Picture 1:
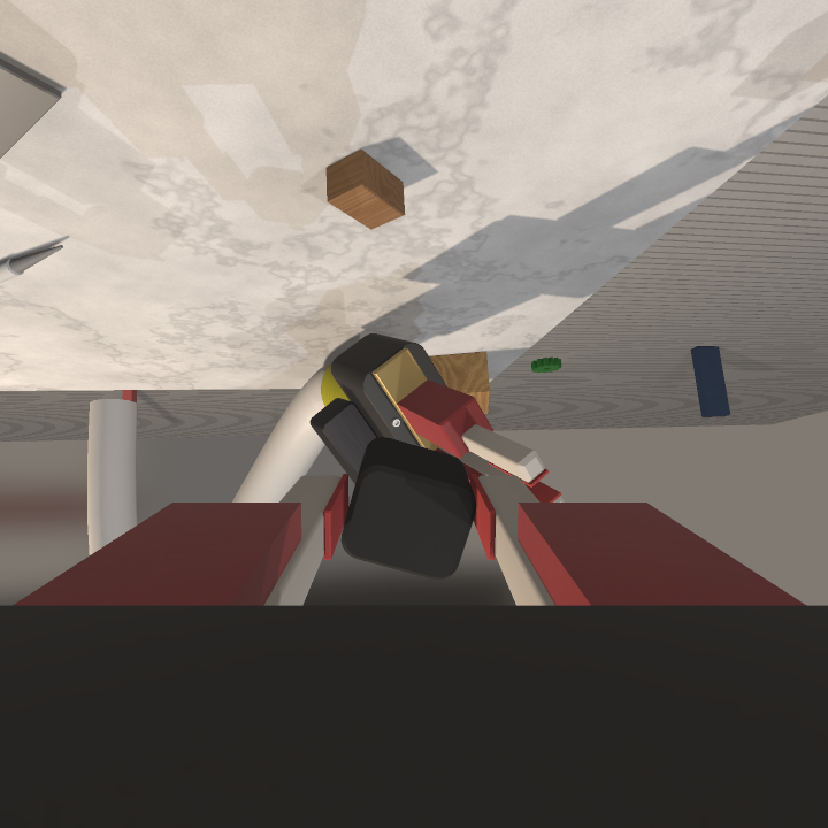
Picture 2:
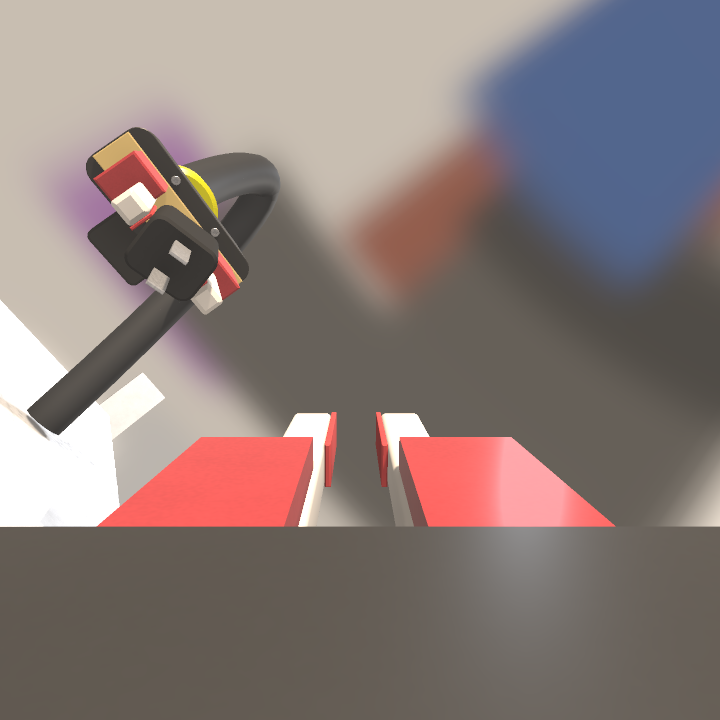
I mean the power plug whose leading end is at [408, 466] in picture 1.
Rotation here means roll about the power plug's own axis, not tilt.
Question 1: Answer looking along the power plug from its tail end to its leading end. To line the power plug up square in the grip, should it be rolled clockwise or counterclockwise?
counterclockwise

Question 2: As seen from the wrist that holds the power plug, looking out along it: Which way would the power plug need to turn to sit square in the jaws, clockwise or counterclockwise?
counterclockwise

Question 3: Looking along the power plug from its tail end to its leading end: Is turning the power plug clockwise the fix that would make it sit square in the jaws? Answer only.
no
